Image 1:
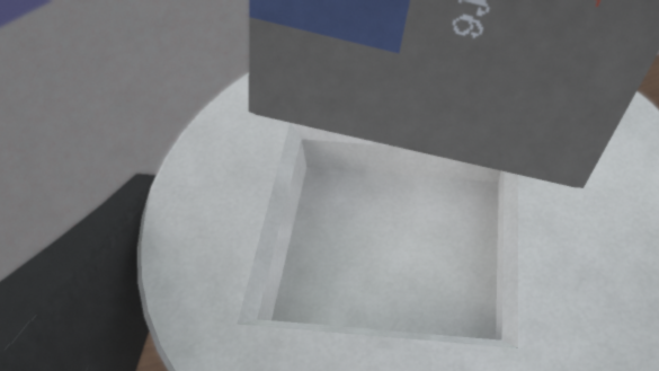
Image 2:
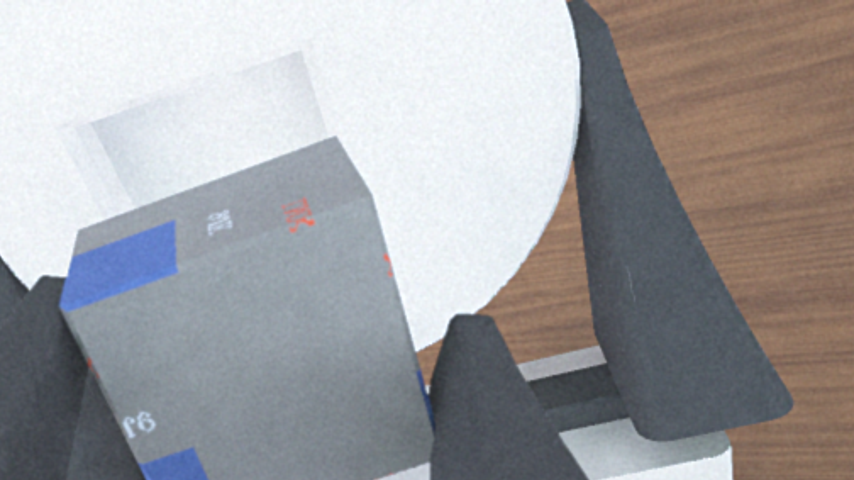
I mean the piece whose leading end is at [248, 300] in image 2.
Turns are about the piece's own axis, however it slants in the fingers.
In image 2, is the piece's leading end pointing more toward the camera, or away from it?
away

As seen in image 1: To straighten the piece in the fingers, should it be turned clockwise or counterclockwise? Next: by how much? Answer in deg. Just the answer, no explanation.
clockwise, 23 degrees

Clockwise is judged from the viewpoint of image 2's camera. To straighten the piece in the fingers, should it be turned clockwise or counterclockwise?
clockwise
